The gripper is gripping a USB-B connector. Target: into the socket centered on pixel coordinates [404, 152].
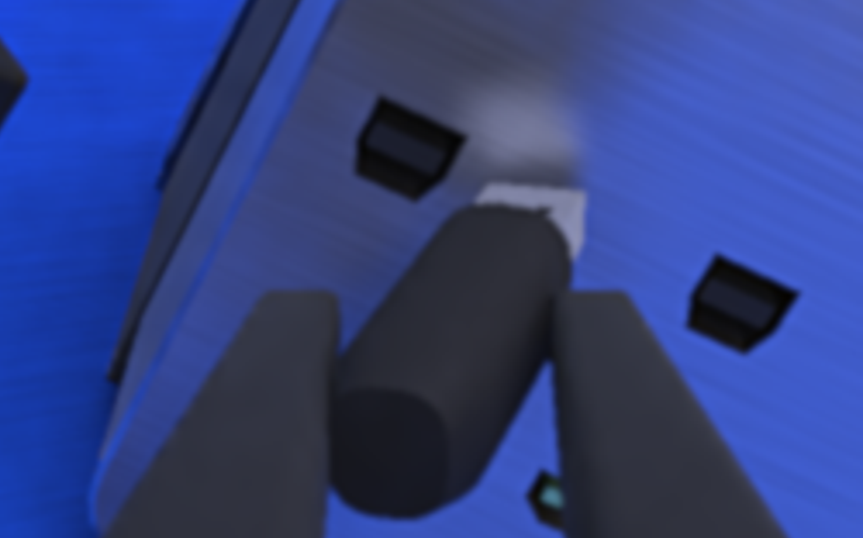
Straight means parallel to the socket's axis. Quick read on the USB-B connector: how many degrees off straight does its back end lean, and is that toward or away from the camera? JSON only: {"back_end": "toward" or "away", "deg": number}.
{"back_end": "toward", "deg": 6}
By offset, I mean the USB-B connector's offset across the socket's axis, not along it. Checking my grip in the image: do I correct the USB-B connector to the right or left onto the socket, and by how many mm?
Left, 11.3 mm
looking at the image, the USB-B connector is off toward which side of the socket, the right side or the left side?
the right side
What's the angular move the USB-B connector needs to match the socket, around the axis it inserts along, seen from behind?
27 degrees clockwise
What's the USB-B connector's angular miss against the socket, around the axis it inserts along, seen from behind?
27 degrees counterclockwise
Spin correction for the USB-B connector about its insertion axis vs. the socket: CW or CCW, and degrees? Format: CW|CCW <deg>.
CW 27
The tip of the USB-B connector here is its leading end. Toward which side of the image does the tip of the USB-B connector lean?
Right
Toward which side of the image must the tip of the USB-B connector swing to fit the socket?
Left
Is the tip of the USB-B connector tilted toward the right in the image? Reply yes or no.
yes
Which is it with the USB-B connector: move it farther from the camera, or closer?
Move it closer to the camera, 4.9 mm.
